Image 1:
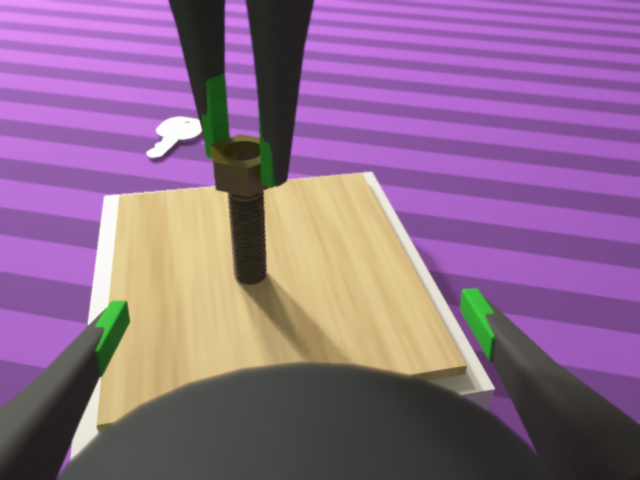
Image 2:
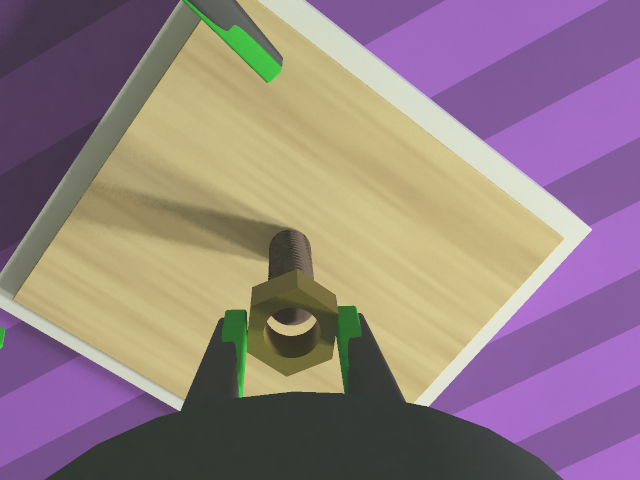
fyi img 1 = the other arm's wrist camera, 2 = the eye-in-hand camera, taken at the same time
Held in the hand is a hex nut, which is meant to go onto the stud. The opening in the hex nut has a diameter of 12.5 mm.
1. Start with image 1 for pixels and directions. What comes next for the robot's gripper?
It's lined up and straight, so guide it straight on.
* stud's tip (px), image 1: (245, 189)
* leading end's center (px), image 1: (245, 178)
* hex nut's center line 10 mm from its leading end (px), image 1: (243, 150)
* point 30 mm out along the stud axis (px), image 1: (240, 101)
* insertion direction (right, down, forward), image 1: [-0.03, 0.80, 0.60]
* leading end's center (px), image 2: (291, 312)
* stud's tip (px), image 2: (291, 304)
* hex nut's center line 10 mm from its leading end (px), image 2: (292, 332)
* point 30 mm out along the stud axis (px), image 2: (293, 372)
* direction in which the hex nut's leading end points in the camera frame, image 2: [-0.05, -0.36, 0.93]
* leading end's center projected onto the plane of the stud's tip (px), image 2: (291, 304)
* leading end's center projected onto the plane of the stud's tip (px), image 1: (245, 189)
